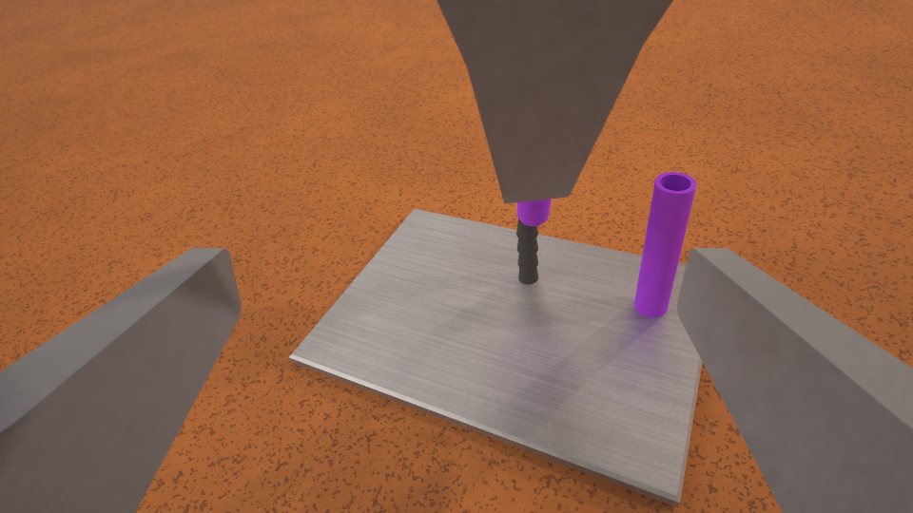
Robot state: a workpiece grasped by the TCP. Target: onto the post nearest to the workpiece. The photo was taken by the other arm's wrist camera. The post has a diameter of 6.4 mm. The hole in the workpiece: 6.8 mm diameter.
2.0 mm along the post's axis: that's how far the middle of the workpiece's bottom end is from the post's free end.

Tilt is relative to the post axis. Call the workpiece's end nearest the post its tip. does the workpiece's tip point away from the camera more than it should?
yes
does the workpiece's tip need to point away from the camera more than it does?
no
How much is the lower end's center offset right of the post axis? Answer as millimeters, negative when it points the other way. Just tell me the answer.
+1.7
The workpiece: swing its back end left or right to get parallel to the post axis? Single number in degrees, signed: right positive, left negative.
-2
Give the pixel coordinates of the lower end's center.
(533, 212)
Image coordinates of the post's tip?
(527, 218)
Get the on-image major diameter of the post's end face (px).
18 px
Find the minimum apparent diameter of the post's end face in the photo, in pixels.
11 px
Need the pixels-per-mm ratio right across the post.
3.5
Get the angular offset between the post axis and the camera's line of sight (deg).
52 degrees
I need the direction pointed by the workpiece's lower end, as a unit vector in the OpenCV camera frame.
[0.09, 0.40, 0.91]
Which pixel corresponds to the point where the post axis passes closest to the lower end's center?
(526, 212)
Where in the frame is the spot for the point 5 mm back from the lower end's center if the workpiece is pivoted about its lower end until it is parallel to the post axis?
(532, 198)
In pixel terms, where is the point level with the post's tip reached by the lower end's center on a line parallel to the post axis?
(533, 217)
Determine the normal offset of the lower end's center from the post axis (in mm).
1.7 mm
